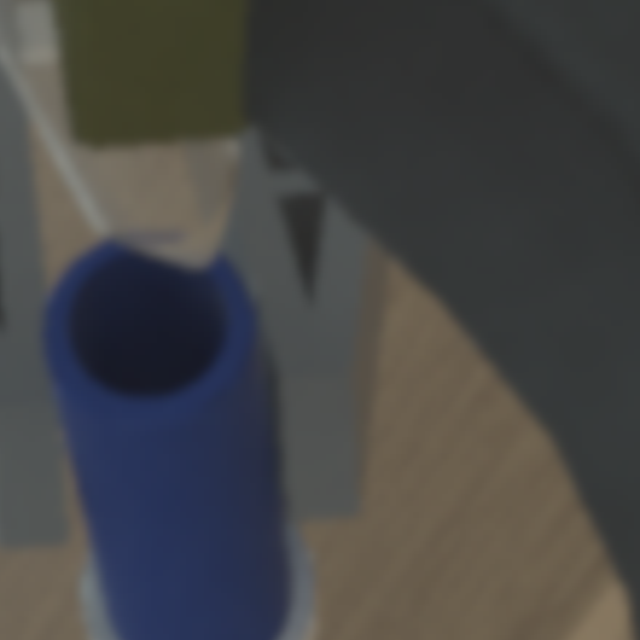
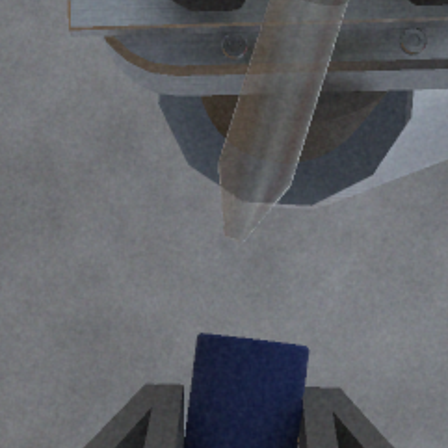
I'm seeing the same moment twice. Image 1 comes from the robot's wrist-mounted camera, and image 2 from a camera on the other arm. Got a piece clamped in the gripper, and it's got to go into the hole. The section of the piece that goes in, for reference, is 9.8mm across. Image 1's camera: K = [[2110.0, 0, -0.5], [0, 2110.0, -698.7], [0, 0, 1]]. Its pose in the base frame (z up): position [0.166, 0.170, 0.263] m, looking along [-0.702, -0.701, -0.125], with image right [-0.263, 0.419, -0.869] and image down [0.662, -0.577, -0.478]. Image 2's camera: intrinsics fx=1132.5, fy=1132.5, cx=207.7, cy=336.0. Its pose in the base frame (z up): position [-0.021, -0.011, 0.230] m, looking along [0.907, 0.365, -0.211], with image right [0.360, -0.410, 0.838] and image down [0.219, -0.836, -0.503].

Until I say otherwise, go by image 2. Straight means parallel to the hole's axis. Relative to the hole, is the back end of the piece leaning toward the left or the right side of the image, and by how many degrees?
Toward the right side, 10.3 degrees
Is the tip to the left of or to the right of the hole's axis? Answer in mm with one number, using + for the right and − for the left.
-4.0
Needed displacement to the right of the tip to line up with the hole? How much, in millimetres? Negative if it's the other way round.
4.0
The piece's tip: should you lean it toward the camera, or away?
away
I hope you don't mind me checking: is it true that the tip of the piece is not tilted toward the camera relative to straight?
No
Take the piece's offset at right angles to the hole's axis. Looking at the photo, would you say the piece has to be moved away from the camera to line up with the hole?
No
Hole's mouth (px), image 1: [147, 321]
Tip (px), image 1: [197, 248]
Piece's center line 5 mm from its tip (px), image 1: [175, 203]
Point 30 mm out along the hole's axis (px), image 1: [88, 13]
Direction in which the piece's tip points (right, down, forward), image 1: [0.32, 0.78, 0.54]
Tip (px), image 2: [233, 239]
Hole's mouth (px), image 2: [253, 339]
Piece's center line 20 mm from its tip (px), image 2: [279, 93]
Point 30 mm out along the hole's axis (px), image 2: [282, 102]
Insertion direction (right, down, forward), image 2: [-0.12, 0.99, -0.01]
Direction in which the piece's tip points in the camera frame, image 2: [-0.30, 0.95, -0.06]
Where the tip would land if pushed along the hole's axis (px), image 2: [221, 336]
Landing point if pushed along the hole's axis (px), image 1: [217, 368]
